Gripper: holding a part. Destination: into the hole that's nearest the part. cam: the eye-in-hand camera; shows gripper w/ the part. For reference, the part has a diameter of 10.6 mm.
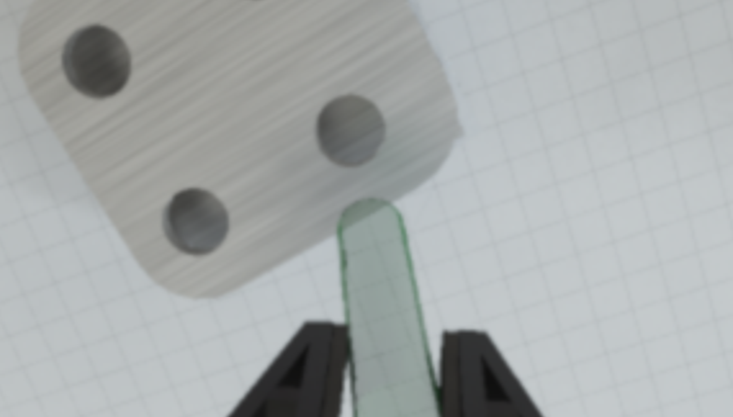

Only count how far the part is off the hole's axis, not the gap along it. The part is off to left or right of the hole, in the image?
Right
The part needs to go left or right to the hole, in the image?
Left
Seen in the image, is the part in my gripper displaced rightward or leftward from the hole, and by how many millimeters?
Rightward, 5.4 mm
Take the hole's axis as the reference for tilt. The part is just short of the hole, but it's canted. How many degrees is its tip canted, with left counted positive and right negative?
+6°
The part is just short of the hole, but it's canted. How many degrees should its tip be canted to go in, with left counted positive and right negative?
-6°
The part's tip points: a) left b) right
a
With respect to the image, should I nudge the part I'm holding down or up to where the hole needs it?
up
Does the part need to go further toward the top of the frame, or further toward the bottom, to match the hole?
Further toward the top
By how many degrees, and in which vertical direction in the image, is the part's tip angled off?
13° up
